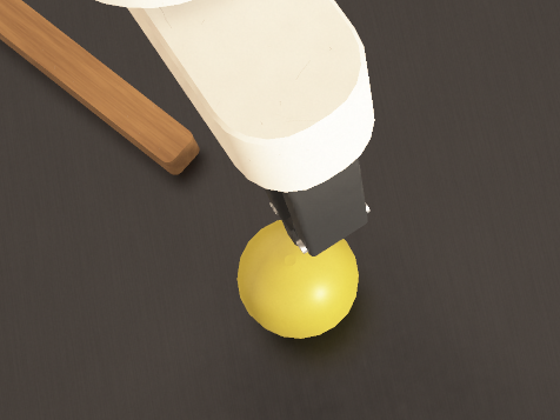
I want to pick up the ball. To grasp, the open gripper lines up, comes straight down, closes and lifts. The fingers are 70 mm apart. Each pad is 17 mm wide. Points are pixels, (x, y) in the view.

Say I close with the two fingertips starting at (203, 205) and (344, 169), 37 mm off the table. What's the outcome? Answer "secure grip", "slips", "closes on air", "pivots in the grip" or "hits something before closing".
closes on air
